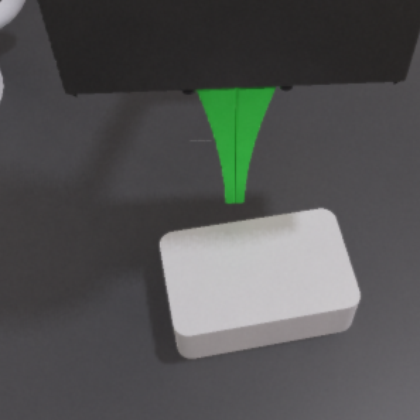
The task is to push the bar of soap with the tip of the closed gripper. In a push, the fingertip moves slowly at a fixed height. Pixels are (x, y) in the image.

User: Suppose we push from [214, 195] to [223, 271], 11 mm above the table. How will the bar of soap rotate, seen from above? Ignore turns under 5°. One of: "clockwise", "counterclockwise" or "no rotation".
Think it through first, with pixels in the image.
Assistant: In the image, it goes mostly down.
The center of mass is at [257, 282].
The push's line passes left of the center of mass.
Pushing down, left of the center of mass, turns it counterclockwise.
Answer: counterclockwise
